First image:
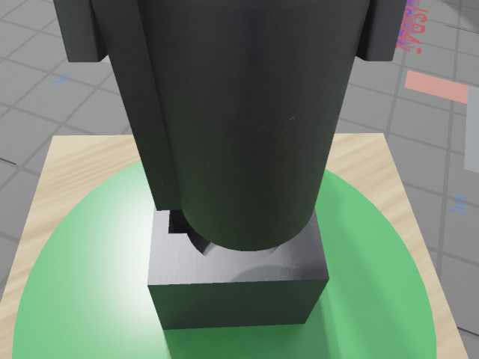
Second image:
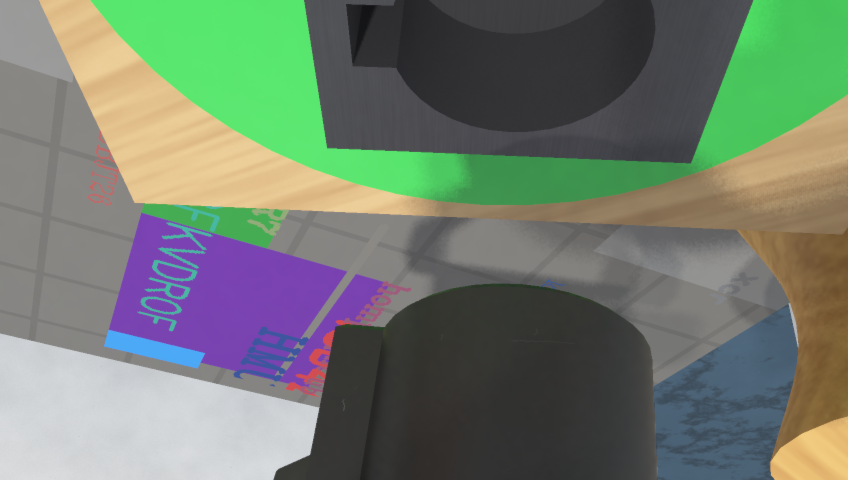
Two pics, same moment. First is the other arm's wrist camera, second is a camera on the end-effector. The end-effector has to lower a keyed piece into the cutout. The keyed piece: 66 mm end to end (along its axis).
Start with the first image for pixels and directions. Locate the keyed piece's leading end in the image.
[247, 192]
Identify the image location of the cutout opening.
[236, 218]
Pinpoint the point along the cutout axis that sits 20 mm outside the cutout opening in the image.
[238, 188]
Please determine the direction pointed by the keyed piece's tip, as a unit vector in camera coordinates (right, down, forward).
[0.00, 0.61, 0.80]
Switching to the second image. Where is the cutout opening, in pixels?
[519, 42]
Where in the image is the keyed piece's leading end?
[513, 350]
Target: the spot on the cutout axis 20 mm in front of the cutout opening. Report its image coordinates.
[519, 140]
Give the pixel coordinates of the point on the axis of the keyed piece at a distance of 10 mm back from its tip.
[510, 417]
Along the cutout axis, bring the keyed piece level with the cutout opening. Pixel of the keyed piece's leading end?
[514, 125]
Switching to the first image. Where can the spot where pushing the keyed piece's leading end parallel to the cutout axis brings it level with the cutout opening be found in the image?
[240, 261]
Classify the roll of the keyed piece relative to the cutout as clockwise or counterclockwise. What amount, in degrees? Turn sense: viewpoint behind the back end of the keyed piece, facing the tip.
1° counterclockwise
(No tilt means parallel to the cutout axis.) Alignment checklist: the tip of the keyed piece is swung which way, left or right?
right
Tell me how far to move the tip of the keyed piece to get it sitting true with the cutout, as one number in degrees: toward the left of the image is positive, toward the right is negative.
3°
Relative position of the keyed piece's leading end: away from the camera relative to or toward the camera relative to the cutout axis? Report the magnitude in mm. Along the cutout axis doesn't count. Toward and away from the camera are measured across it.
18.1 mm toward
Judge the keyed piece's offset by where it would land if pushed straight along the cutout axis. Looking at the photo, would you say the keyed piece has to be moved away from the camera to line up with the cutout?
Yes
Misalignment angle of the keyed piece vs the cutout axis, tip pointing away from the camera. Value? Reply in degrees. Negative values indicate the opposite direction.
0
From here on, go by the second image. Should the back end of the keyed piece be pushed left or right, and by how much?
Right, 3°
